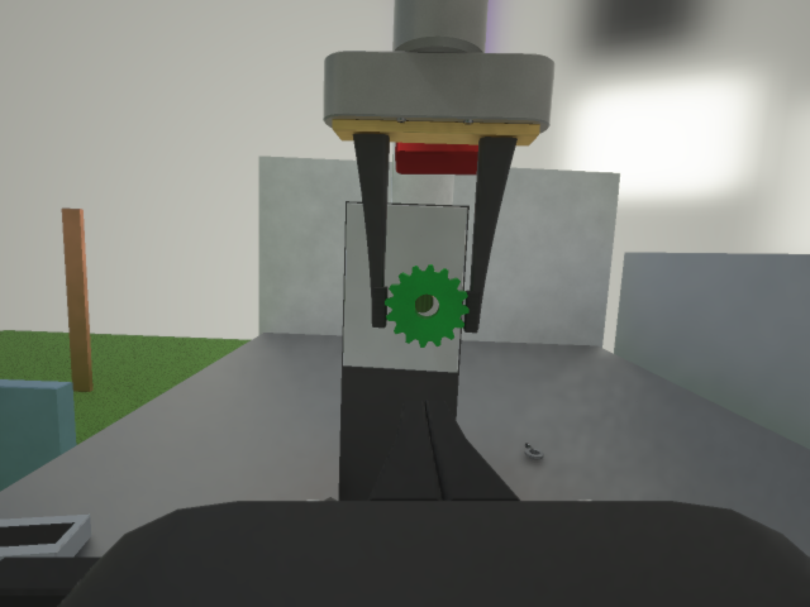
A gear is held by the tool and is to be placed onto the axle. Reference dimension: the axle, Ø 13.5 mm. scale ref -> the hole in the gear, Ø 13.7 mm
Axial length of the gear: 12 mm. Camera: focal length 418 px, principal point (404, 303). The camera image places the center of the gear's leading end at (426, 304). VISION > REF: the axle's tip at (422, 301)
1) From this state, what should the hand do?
Move the gear 2.8 mm left and 0.5 mm up in the image. Then slide it straight on.
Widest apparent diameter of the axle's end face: 23 px
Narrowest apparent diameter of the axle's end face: 23 px
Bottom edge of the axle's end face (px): (422, 312)
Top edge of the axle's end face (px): (422, 290)
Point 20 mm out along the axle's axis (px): (421, 305)
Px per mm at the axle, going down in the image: 1.7
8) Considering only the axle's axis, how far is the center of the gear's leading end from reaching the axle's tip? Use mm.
Unclear from nearly end-on: probably 0 to 21 mm. A side view would settle it.
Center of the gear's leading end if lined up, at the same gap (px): (421, 303)
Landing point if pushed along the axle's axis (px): (427, 302)
